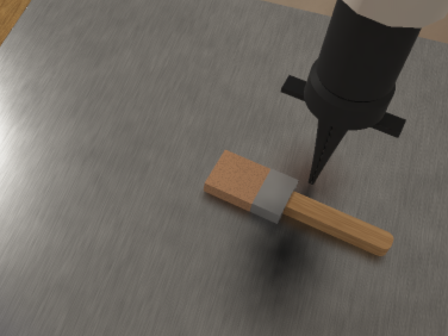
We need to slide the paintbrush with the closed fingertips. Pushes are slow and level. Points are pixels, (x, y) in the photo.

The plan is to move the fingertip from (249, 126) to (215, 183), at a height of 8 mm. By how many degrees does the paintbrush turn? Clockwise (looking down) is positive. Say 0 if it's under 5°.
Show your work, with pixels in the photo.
In the photo, it goes mostly down.
The center of mass is at (284, 200).
The push's line passes left of the center of mass.
Pushing down, left of the center of mass, turns it counterclockwise.
Answer: -22
